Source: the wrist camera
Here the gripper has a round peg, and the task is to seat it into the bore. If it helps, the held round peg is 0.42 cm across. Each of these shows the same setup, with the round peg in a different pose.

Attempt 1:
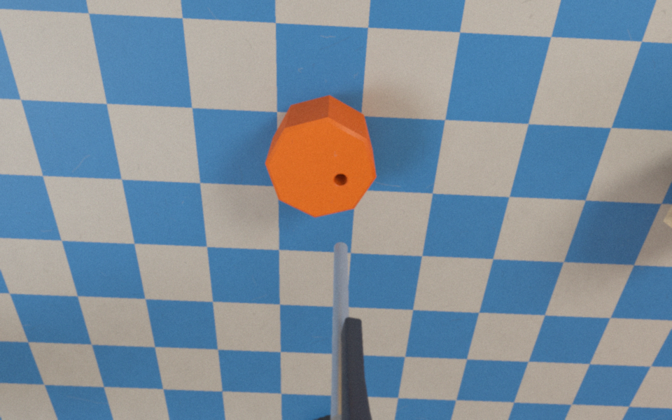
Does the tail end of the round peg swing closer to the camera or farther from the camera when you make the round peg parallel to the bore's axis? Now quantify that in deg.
0°
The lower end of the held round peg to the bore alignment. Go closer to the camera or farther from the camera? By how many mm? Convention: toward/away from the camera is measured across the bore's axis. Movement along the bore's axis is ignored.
0.0 mm
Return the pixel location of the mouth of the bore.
[340, 180]
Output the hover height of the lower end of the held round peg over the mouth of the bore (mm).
45.3 mm

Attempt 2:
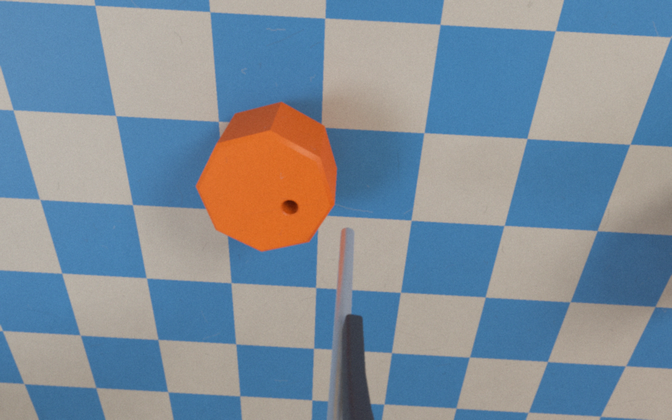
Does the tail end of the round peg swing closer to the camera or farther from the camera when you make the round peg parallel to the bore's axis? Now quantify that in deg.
Closer, 7°
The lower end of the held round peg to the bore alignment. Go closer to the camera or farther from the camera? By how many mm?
Closer, 1.9 mm
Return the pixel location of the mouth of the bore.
[289, 208]
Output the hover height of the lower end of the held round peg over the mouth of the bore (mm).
7.4 mm

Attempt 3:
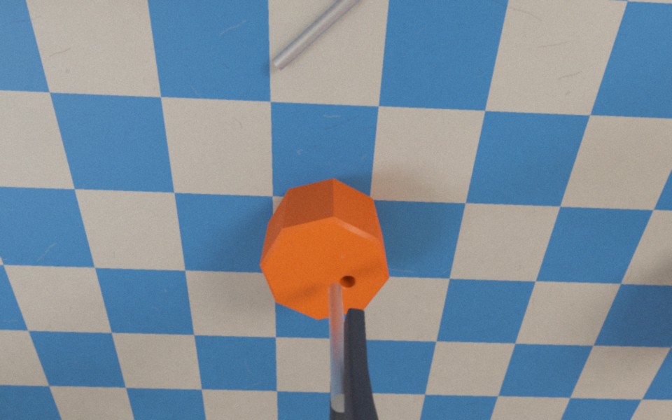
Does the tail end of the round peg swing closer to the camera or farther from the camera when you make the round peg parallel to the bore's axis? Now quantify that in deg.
Farther, 18°
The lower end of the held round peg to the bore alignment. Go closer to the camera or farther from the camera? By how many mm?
Farther, 2.4 mm
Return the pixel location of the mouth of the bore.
[347, 282]
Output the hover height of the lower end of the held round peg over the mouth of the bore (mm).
5.8 mm

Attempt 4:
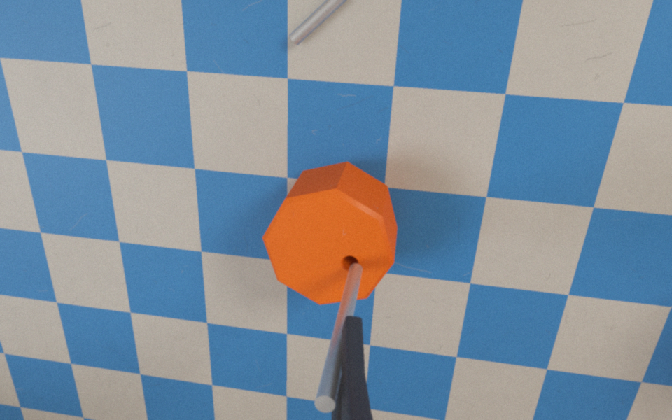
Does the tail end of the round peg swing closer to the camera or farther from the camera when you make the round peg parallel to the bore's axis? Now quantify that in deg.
Farther, 5°
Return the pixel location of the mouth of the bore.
[350, 263]
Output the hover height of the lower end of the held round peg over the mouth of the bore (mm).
2.5 mm

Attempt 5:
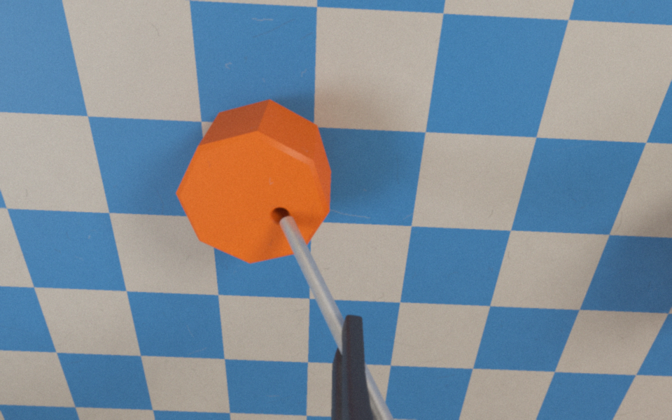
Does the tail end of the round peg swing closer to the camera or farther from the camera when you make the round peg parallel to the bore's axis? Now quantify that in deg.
Closer, 17°
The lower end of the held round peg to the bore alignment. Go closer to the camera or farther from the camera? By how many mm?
Closer, 0.5 mm
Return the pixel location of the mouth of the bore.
[280, 216]
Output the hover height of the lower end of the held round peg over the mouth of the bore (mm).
1.3 mm

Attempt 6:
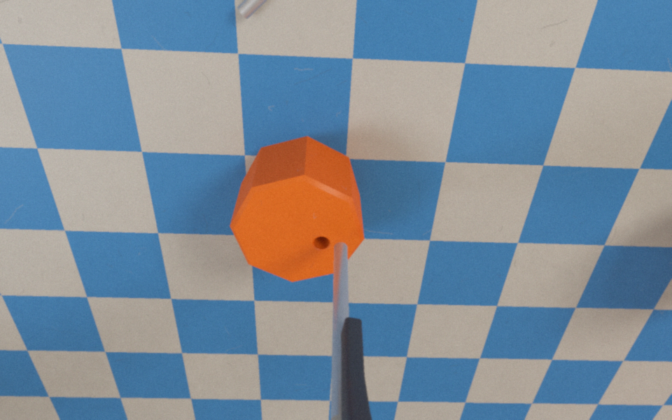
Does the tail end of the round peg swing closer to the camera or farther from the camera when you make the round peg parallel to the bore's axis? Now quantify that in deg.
Farther, 4°
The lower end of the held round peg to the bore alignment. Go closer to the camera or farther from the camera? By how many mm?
Farther, 3.6 mm
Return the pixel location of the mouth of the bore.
[321, 243]
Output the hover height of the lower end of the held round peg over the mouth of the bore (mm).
6.6 mm

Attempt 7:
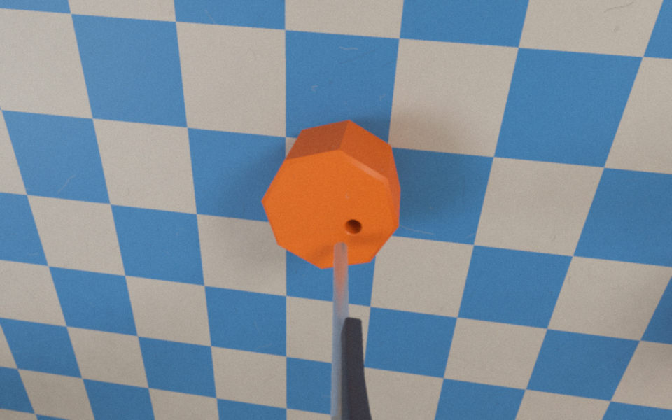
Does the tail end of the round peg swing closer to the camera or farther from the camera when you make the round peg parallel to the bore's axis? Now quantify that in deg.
0°
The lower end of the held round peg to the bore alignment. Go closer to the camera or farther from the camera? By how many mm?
Closer, 5.7 mm
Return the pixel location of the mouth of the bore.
[353, 227]
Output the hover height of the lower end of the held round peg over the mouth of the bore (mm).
3.8 mm

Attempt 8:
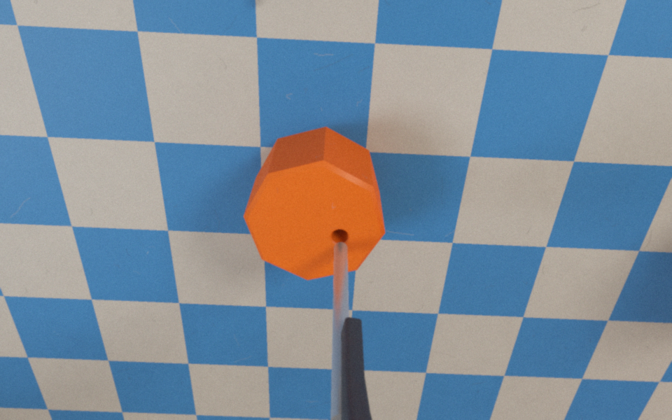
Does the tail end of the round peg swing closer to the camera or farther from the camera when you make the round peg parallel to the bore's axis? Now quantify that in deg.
0°
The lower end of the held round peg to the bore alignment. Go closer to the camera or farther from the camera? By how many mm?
Closer, 3.8 mm
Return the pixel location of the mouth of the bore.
[339, 237]
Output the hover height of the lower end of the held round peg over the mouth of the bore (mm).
0.1 mm
